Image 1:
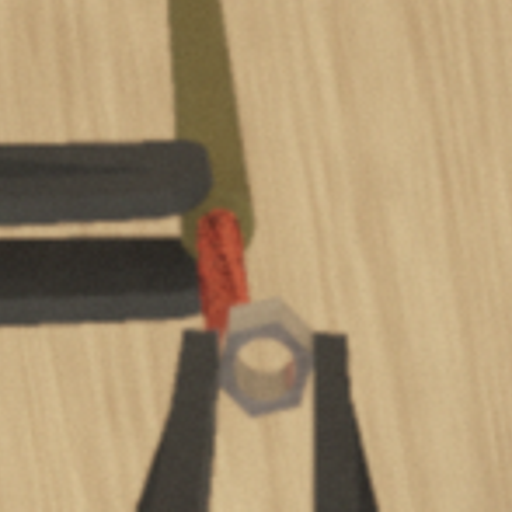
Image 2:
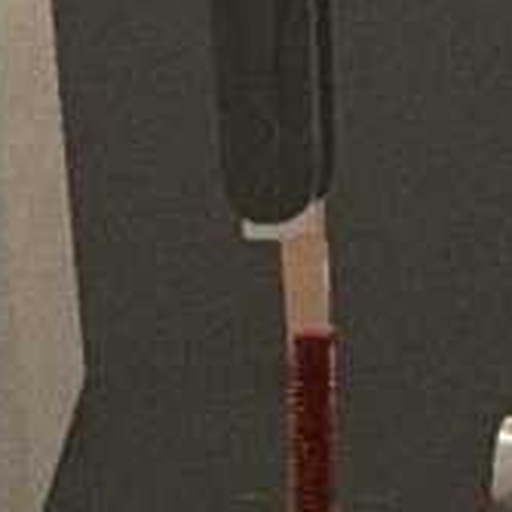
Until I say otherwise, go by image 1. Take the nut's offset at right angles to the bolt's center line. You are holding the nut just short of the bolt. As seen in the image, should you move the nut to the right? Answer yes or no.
No
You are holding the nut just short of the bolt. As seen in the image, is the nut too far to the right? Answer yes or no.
Yes
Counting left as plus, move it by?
4.0 mm
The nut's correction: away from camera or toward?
Away from the camera.
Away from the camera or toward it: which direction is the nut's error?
Toward the camera.
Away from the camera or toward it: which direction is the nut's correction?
Away from the camera.
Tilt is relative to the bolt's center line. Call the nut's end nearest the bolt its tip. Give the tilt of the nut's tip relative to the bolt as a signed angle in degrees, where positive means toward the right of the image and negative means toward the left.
+7°
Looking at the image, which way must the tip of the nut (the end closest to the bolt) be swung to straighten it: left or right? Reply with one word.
left
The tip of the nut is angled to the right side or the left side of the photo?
It is angled to the right side.
